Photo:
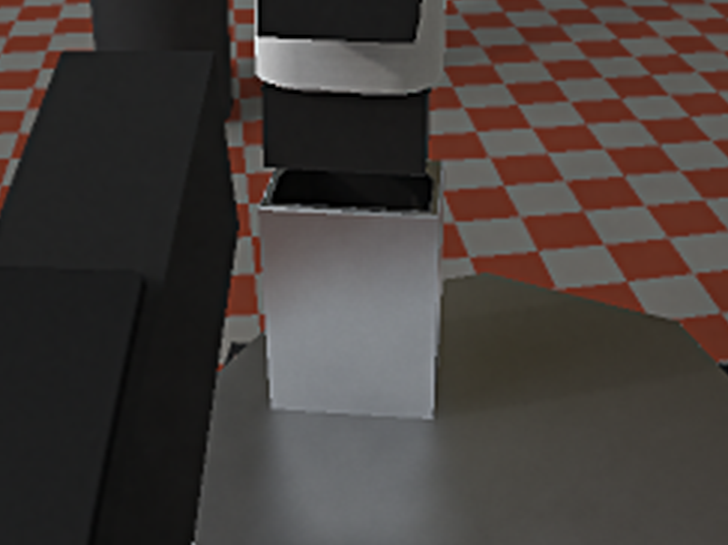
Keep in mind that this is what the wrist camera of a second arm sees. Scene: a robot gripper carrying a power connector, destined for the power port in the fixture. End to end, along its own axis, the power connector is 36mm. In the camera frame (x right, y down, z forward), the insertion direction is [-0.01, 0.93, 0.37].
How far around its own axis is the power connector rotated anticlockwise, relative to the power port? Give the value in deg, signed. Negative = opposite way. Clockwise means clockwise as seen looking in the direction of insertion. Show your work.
Across its tip, its midline runs from [273, 147] to [428, 156]
Matched to the power port, that would run from [273, 147] to [428, 156]
So it's rolled about 0°
=> 0
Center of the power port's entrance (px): [355, 182]
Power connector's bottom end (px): [350, 152]
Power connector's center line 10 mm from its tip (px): [350, 87]
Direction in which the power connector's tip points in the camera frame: [-0.03, 0.94, 0.33]
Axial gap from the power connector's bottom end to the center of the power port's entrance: 6.0 mm
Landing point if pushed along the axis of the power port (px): [350, 188]
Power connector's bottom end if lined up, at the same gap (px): [354, 146]
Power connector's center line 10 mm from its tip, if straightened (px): [349, 89]
